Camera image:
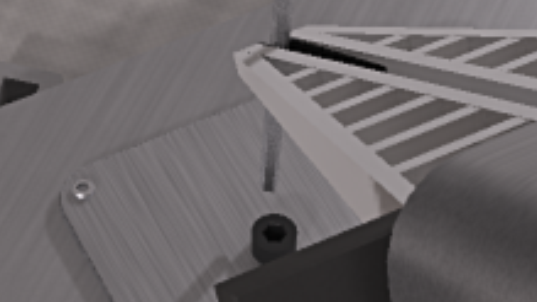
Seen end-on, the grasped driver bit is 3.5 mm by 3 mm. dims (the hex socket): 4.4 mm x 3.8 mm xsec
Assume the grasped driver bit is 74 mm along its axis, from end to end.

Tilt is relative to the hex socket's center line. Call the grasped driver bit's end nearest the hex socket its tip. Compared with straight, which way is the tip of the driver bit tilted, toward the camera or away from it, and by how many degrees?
Away from the camera, 2°

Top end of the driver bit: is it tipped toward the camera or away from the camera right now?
toward

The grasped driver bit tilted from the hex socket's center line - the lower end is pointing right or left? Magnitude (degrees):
Left, 1 degree

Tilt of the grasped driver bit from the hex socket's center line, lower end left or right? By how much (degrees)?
Left, 1 degree

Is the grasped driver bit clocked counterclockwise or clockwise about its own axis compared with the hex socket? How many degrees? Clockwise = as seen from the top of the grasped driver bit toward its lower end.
Can't tell exactly from this view: probably between 4 degrees clockwise and 34 degrees counterclockwise. A closer look or another angle would help.

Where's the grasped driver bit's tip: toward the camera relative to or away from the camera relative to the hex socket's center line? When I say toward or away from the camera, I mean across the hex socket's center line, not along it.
Away

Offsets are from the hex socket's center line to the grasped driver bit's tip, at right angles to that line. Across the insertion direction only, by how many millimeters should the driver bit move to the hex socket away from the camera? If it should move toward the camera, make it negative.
-7.6 mm

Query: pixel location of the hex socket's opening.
(274, 232)

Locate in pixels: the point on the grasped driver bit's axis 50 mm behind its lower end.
(281, 25)

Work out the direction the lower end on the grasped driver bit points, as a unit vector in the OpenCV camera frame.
[-0.06, 0.55, 0.83]

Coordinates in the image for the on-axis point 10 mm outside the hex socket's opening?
(275, 201)

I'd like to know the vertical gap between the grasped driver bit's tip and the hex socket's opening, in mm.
4.3 mm

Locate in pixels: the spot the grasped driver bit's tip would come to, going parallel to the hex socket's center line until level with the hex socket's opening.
(267, 199)
